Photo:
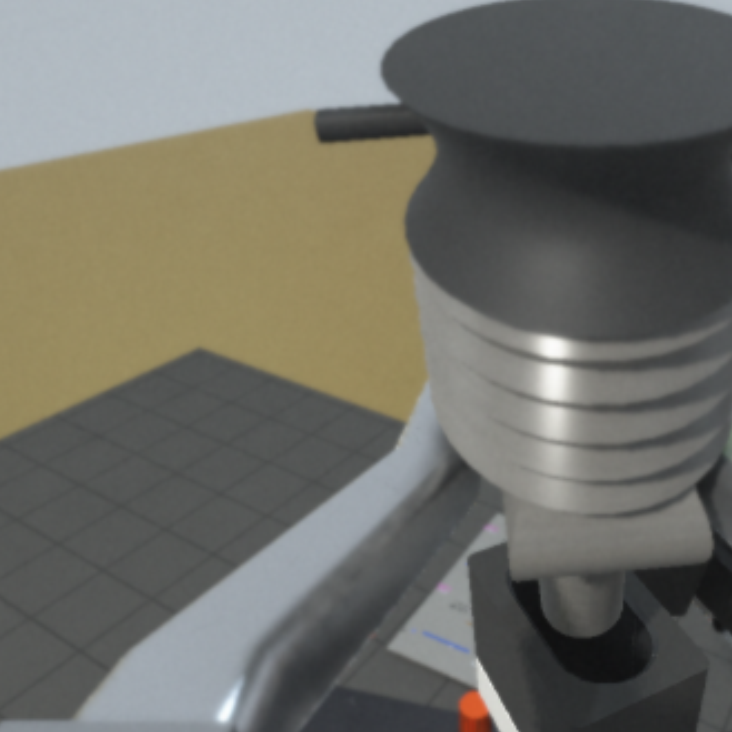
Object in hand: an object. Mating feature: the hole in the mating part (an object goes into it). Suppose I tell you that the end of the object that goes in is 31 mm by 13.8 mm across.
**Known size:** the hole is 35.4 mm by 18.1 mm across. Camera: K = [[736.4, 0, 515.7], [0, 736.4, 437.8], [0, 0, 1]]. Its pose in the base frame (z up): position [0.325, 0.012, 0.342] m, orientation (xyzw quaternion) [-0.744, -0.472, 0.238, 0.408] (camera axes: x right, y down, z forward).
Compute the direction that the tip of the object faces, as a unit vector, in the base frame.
[-0.08, 0.12, -0.99]
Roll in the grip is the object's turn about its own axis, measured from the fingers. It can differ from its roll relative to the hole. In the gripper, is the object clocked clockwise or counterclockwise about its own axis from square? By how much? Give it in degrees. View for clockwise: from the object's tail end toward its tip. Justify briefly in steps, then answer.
Across its tip, its midline runs from [538, 571] to [610, 564]
Square in the fingers, that would run from [538, 569] to [610, 567]
So it's rolled about 5° counterclockwise
=> Counterclockwise, 5°
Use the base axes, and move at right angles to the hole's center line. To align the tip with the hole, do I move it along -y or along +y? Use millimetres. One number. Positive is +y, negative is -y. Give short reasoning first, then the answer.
Move right ≈ 1.0 mm, along [0.52, 0.85, 0.05]
Move farther from the camera ≈ 1.0 mm, along [-0.85, 0.52, 0.03]
y: 1.0 × 0.85 + 1.0 × 0.52 = 1.4 mm
=> 1.4
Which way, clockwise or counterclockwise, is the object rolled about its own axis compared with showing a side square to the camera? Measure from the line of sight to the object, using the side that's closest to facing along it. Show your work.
Across its tip, its midline runs from [538, 571] to [610, 564]
Square to the camera, that would run from [538, 567] to [611, 569]
So it's rolled about 9° counterclockwise
=> Counterclockwise
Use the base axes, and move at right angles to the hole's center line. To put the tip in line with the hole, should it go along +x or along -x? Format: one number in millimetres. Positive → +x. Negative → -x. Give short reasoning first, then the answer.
Move right ≈ 1.0 mm, along [0.52, 0.85, 0.05]
Move farther from the camera ≈ 1.0 mm, along [-0.85, 0.52, 0.03]
x: 1.0 × 0.52 + 1.0 × -0.85 = -0.3 mm
=> -0.3
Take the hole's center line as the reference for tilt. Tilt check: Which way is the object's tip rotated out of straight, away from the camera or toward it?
The tip is rotated 6° away from the camera.
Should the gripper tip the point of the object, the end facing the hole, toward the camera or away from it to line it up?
Toward the camera
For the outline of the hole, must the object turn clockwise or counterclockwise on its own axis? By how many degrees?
Counterclockwise, 22°
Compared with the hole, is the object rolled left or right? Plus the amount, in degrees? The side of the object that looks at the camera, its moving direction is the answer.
Left, 22°
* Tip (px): [574, 568]
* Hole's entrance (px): [578, 606]
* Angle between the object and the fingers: 79°
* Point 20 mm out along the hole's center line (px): [581, 527]
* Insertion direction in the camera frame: [0.03, 0.82, 0.57]
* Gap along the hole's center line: 11.0 mm
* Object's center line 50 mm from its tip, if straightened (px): [581, 315]
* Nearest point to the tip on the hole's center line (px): [580, 564]
